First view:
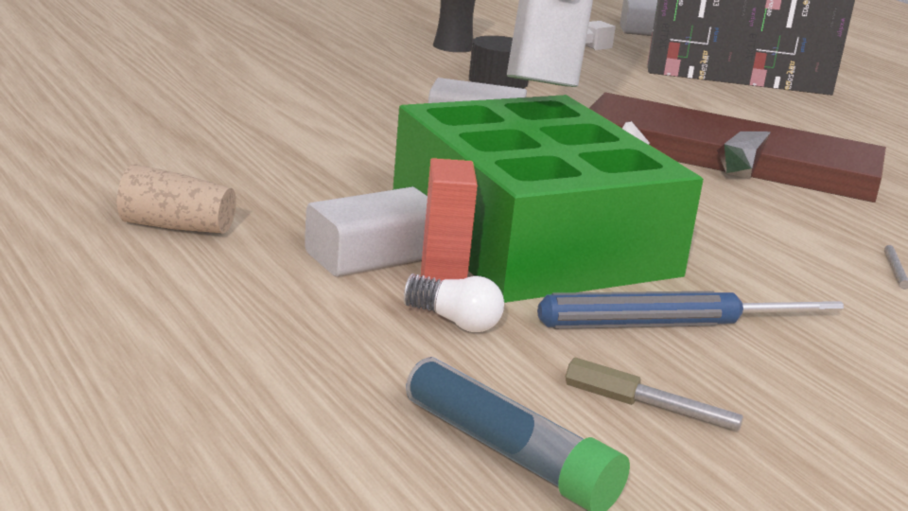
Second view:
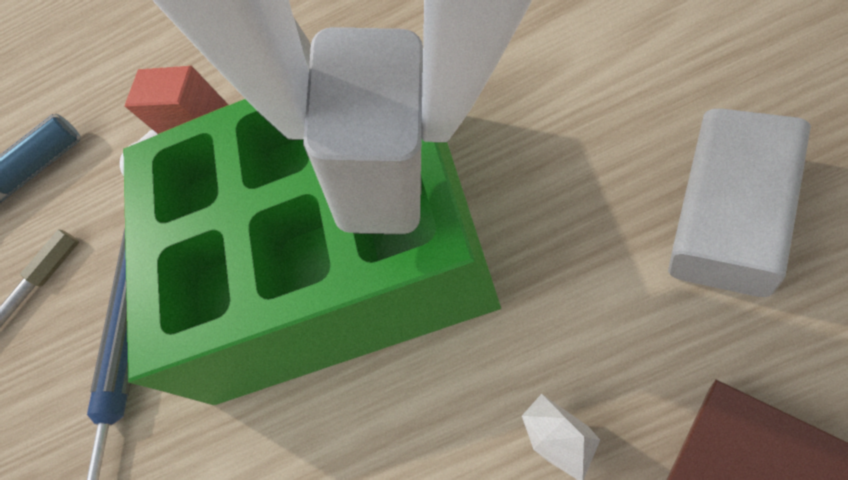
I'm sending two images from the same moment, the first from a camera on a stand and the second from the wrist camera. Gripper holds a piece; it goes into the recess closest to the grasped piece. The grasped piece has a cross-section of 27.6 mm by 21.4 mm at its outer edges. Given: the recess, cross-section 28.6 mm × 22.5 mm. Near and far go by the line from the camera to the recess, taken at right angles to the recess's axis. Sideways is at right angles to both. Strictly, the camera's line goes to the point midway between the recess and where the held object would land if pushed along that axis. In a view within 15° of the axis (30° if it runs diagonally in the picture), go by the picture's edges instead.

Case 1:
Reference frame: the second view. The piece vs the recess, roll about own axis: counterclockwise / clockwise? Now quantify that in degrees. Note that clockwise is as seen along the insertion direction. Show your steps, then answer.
Across its leading end, its midline runs from [339, 181] to [417, 183]
Matched to the recess, that would run from [340, 192] to [416, 173]
So it's rolled about 16° clockwise
Answer: 16° clockwise
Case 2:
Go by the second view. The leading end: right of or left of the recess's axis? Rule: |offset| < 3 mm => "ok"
ok
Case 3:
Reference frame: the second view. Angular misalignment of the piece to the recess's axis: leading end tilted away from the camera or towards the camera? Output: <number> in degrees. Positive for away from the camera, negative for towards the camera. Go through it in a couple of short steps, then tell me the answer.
Leading end at [378, 182]
30 mm back along its center line: [370, 129]
If it were straight, that would be at [331, 116]
The difference has a component of 29.0 px towards the camera
At about 3.65 px/mm, that's 29.0 / 3.65 = 7.9 mm
Its back end leans asin(7.9 / 30) = 15° that way, so its leading end points away from the camera
Answer: 15
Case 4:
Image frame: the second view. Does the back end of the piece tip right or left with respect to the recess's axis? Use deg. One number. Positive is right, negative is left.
10
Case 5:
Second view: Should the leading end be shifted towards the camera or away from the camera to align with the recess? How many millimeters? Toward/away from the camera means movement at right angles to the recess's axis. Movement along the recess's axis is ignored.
0.3 mm towards
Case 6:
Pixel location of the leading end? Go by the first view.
[541, 81]
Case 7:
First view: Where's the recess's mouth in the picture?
[542, 110]
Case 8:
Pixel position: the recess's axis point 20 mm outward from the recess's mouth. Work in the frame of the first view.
[548, 64]
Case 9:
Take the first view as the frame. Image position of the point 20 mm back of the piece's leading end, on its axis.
[549, 34]
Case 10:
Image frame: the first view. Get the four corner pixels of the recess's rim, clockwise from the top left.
[500, 103], [557, 99], [584, 116], [525, 120]
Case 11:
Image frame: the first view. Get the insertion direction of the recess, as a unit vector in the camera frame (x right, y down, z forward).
[-0.09, 0.90, 0.42]
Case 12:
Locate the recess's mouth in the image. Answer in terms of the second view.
[388, 208]
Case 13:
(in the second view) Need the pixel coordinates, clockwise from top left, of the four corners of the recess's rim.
[341, 179], [414, 151], [439, 239], [360, 267]
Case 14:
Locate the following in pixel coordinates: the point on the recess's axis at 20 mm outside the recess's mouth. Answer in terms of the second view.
[361, 172]
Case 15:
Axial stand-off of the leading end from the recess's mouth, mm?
12.0 mm
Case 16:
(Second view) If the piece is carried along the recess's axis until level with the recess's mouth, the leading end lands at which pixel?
[393, 203]
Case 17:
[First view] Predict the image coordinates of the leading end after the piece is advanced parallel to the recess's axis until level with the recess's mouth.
[538, 108]
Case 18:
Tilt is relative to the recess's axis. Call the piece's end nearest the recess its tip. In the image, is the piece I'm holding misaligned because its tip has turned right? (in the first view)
No
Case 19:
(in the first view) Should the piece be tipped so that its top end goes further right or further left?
left
